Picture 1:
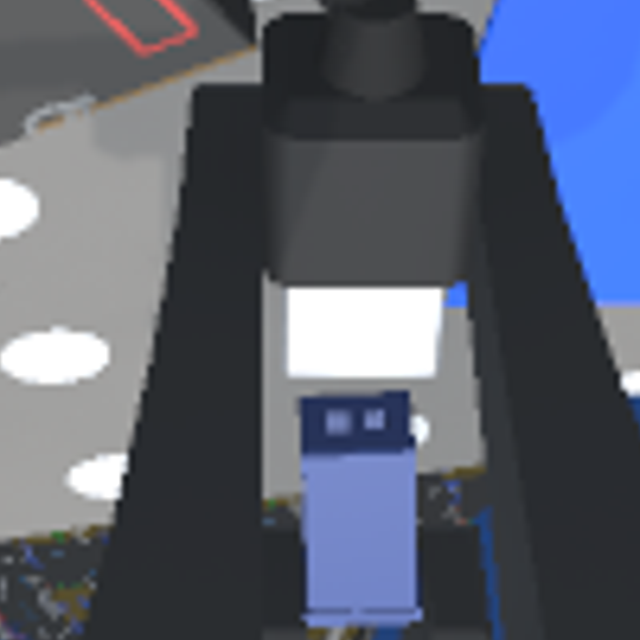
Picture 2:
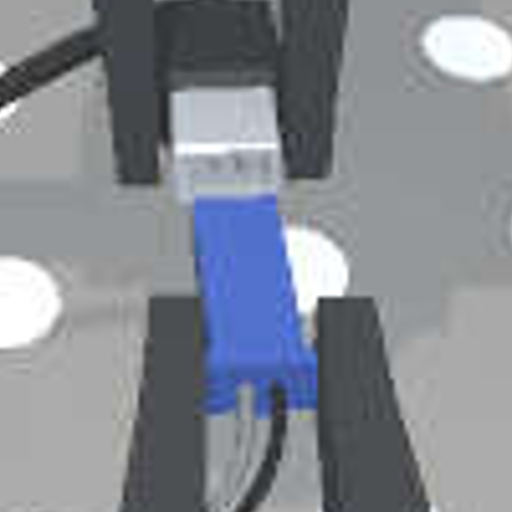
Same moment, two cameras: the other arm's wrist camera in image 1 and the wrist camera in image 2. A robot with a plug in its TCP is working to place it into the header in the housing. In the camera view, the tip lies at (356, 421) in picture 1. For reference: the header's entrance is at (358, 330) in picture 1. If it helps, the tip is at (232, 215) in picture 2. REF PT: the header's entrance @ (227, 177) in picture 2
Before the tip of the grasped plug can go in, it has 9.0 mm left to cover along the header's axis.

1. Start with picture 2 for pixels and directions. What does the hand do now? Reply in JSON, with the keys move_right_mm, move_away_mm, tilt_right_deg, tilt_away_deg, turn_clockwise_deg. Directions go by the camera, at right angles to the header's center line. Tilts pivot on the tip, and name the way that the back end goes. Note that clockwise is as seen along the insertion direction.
{"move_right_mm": -0.2, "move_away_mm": 2.0, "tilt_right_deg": -2, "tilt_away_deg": 0, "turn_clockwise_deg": -2}
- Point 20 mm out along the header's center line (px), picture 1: (351, 477)
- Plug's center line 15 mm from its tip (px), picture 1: (358, 526)
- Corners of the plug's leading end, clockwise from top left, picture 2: (191, 196), (275, 193), (273, 233), (190, 236)
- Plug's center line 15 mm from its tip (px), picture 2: (248, 313)
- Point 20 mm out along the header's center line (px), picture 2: (239, 300)
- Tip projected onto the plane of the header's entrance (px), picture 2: (227, 163)
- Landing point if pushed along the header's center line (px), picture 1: (359, 352)
